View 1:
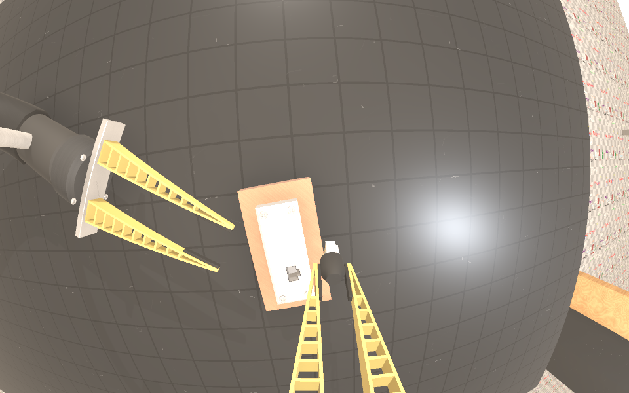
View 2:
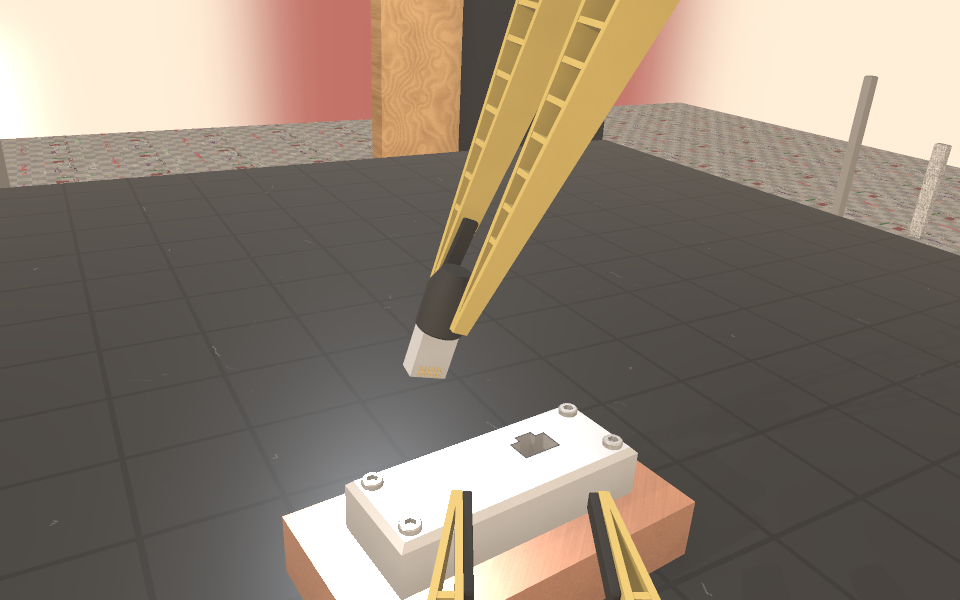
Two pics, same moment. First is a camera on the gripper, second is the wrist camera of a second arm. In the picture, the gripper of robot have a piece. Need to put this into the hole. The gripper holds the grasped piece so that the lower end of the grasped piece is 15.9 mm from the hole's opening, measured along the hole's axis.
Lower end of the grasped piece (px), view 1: (329, 247)
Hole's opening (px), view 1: (292, 273)
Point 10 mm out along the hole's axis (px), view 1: (292, 279)
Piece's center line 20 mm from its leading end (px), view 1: (332, 265)
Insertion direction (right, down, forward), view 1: [-0.11, -0.13, 0.99]
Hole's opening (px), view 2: (535, 445)
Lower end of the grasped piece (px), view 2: (423, 372)
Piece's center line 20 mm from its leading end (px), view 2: (442, 314)
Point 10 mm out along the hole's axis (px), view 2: (537, 416)
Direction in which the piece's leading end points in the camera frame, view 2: [-0.31, 0.89, 0.35]
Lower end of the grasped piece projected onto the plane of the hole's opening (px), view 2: (422, 417)
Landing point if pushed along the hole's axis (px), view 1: (326, 241)
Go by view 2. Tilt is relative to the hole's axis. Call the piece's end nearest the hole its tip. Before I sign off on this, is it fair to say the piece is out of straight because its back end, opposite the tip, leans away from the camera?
Yes
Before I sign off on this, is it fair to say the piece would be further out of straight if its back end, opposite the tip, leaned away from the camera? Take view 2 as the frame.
Yes
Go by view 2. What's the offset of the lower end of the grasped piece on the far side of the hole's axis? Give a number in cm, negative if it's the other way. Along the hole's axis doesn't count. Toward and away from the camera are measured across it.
1.16
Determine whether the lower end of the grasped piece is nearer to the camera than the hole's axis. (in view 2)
No
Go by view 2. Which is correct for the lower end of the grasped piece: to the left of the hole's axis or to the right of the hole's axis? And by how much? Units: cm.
3.43 cm left
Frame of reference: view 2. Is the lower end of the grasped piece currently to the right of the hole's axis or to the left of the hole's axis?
Left
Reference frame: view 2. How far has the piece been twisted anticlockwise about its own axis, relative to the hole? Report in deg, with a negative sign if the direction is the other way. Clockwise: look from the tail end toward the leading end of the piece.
-11
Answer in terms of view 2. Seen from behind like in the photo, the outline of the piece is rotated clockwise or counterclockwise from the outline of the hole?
clockwise
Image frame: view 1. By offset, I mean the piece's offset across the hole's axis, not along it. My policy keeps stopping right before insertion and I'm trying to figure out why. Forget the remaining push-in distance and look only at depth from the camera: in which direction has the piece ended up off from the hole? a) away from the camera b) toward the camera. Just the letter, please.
b
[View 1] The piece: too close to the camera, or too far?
Too close
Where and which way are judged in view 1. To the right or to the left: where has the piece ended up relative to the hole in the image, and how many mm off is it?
To the right, 30.7 mm
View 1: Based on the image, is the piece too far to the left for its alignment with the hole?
No
